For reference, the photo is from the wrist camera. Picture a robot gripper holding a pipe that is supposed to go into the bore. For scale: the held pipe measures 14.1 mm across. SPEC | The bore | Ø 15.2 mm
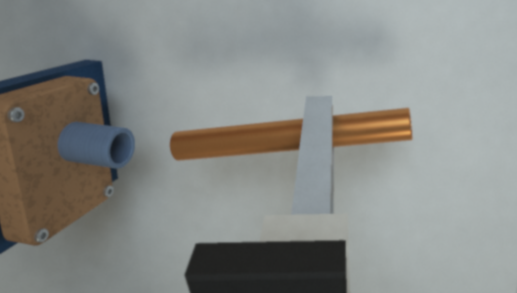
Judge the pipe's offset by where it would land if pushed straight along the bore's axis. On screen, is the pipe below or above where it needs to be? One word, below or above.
above

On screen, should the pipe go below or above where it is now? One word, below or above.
below

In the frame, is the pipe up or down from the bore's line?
It's up from the line in the frame.

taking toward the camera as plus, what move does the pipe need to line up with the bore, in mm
-2.3 mm

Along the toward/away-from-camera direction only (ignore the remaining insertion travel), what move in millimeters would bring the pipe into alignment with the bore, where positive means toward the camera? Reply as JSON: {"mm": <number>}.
{"mm": -2.3}

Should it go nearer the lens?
No

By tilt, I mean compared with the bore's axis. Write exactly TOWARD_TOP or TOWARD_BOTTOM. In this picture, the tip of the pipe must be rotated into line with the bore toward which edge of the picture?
TOWARD_TOP
